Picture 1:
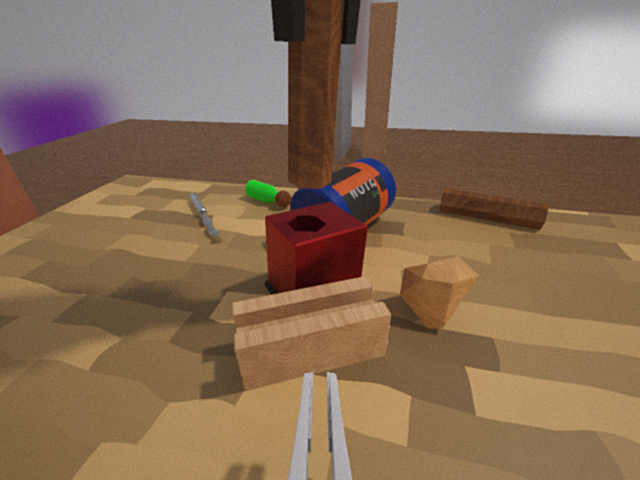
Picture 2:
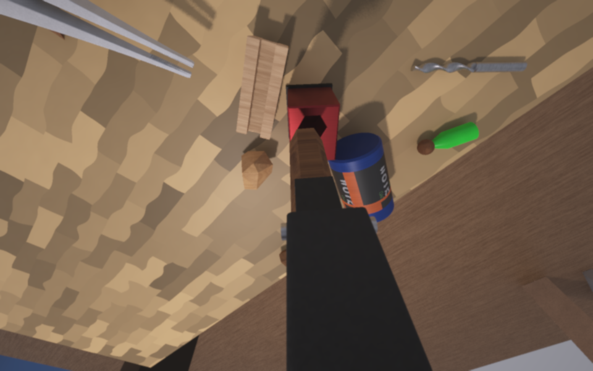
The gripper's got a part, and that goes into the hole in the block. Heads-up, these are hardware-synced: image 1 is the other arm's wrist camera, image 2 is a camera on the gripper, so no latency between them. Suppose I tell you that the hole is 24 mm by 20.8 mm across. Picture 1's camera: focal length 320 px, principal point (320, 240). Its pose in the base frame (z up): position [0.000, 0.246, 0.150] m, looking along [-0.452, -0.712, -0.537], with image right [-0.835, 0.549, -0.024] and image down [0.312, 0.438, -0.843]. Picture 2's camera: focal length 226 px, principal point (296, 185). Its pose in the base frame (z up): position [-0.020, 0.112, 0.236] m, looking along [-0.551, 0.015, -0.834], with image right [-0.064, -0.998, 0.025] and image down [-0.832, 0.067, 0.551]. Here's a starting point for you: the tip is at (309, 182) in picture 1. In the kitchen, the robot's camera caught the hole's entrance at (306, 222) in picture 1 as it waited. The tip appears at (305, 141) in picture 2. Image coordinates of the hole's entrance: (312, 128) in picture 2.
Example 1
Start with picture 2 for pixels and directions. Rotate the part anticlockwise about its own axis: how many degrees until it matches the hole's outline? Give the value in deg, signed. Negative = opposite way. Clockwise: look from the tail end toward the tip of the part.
-2
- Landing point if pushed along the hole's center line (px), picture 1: (308, 229)
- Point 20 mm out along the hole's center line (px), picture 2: (314, 139)

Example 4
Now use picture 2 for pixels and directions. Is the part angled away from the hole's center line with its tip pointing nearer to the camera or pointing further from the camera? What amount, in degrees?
Nearer, 1°

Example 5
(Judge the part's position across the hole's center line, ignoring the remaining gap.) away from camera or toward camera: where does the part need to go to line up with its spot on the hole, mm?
away from camera, 3.9 mm

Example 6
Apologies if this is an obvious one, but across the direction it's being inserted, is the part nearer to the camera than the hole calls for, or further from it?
nearer
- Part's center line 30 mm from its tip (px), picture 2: (309, 164)

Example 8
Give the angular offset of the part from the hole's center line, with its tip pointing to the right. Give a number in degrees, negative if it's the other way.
0
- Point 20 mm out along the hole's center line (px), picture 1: (307, 192)
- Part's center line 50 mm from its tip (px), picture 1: (313, 79)
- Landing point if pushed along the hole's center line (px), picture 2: (303, 125)
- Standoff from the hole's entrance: 28.7 mm
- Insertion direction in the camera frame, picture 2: [-0.03, -0.61, 0.79]

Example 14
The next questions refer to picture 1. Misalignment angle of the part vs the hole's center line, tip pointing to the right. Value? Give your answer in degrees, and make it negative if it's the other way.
-1
